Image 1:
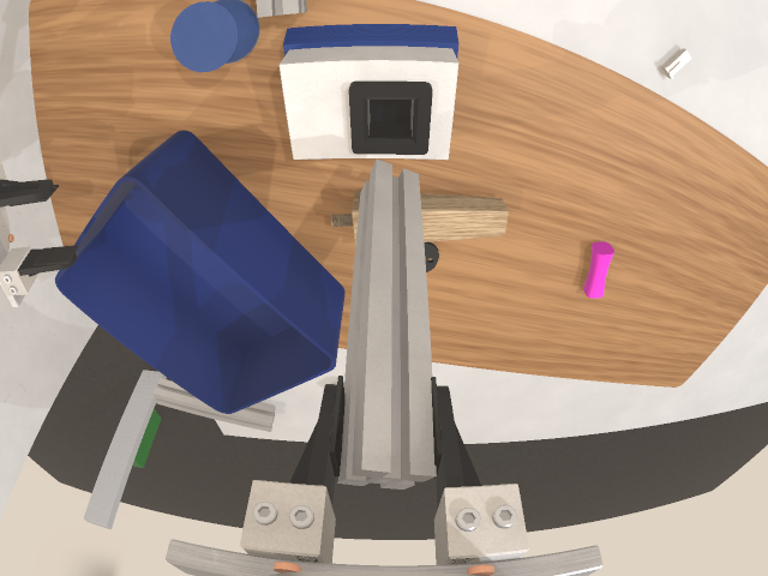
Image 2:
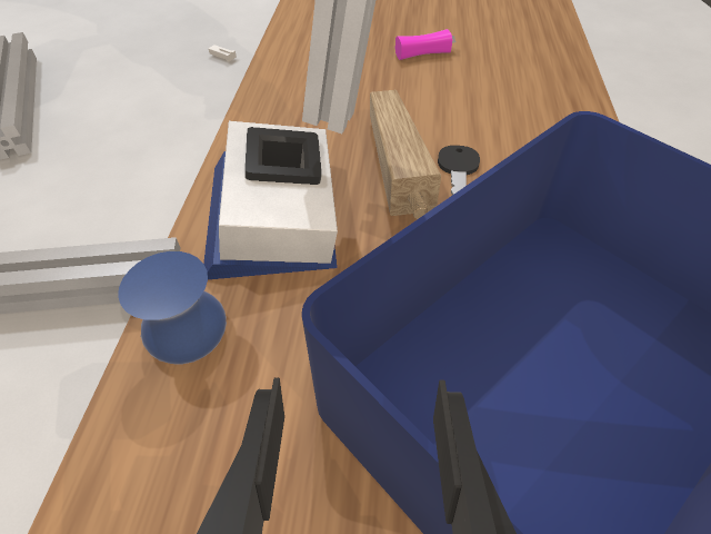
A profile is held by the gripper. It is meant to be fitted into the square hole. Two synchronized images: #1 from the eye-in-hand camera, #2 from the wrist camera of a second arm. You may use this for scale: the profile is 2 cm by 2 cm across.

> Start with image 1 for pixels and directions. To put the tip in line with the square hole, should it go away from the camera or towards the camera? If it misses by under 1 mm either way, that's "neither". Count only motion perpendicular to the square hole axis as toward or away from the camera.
towards
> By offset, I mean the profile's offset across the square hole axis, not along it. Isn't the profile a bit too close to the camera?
No
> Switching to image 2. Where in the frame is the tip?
(328, 117)
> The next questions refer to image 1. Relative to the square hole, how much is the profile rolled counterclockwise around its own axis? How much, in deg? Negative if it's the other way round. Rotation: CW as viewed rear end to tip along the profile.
-22
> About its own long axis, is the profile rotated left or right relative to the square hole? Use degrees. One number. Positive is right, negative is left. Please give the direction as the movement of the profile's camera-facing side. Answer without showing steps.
22
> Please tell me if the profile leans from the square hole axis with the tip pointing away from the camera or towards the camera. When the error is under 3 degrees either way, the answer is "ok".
ok
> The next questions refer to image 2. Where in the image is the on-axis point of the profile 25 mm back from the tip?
(336, 68)
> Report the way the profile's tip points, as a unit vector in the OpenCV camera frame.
[-0.17, 0.65, 0.74]
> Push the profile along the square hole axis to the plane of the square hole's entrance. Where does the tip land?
(322, 154)
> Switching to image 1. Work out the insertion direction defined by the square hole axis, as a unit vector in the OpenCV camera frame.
[0.02, -0.78, 0.63]
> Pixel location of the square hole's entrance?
(390, 121)
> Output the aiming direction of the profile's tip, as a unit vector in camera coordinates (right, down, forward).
[0.02, -0.78, 0.63]
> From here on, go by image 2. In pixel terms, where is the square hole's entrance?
(283, 151)
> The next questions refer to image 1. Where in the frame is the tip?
(389, 183)
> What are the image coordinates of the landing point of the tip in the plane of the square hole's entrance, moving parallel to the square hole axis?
(389, 156)
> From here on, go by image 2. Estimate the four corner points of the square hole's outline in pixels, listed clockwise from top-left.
(262, 137), (303, 140), (305, 165), (262, 162)
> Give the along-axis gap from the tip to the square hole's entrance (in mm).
22
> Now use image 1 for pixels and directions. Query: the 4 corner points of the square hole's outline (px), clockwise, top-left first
(367, 101), (414, 101), (412, 140), (368, 140)
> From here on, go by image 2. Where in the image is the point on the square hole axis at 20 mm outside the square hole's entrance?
(286, 117)
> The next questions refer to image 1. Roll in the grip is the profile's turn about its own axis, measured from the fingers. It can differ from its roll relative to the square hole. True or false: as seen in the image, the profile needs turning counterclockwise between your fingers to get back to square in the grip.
True
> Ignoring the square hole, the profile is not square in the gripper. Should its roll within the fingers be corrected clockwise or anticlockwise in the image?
Anticlockwise
